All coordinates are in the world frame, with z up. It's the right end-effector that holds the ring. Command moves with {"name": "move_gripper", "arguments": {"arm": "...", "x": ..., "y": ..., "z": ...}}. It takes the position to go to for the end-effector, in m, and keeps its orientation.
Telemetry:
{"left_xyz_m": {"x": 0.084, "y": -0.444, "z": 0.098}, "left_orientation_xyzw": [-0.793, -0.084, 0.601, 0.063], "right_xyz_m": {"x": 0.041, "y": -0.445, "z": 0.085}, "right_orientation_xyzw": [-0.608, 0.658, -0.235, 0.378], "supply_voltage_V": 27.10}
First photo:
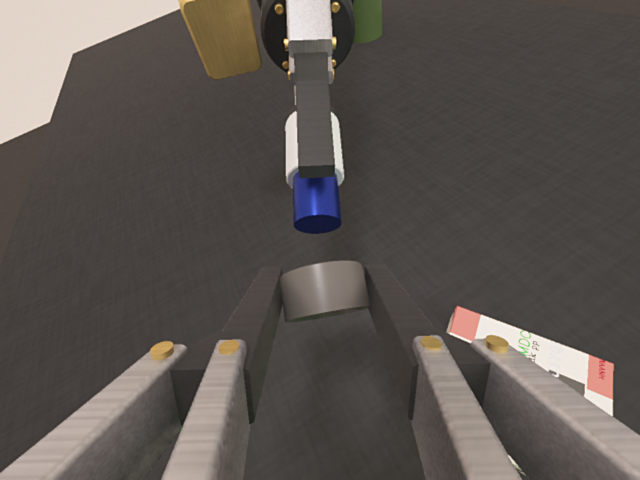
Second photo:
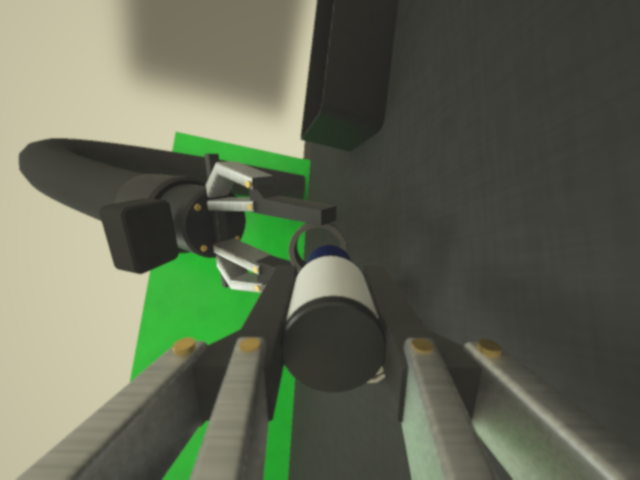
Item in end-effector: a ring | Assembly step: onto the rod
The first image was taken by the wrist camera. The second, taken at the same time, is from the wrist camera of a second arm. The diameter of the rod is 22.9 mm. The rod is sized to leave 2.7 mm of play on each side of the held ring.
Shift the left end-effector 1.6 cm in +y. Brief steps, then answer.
Now at {"x": 0.084, "y": -0.444, "z": 0.098}
Move by {"x": 0.000, "y": 0.016, "z": 0.000}
x: 0.084 + 0.000 = 0.084
y: -0.444 + 0.016 = -0.428
z: 0.098 + 0.000 = 0.098
Answer: {"name": "move_gripper", "arguments": {"arm": "left", "x": 0.084, "y": -0.428, "z": 0.098}}
